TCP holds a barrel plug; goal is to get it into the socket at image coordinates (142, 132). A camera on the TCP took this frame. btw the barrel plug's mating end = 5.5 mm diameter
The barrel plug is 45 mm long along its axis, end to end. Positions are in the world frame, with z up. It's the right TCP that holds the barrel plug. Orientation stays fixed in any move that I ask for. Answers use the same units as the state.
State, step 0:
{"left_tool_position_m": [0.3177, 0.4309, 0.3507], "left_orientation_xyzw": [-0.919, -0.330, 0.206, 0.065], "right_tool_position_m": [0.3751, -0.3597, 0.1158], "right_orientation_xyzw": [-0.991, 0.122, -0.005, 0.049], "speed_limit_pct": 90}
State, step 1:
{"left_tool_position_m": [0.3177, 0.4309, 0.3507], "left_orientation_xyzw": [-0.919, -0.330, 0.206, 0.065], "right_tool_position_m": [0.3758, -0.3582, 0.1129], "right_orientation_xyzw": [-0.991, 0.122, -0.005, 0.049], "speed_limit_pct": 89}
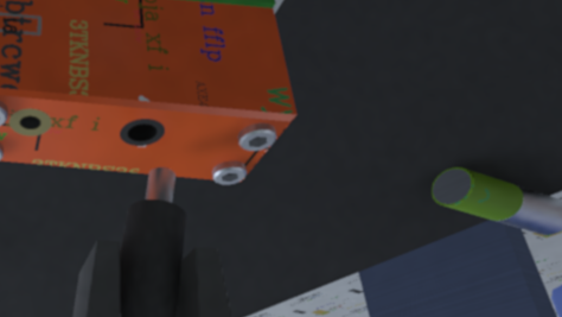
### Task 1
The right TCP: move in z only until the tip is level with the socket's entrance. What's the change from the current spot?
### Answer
[0.0000, 0.0000, -0.0042]
